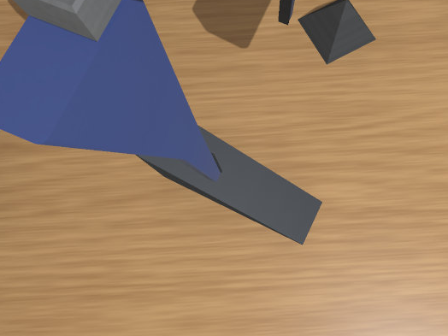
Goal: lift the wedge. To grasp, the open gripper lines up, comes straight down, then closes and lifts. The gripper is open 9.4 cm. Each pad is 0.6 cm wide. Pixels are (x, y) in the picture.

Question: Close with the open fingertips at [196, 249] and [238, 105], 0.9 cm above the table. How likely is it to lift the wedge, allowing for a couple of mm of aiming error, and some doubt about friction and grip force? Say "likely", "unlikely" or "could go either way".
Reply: likely
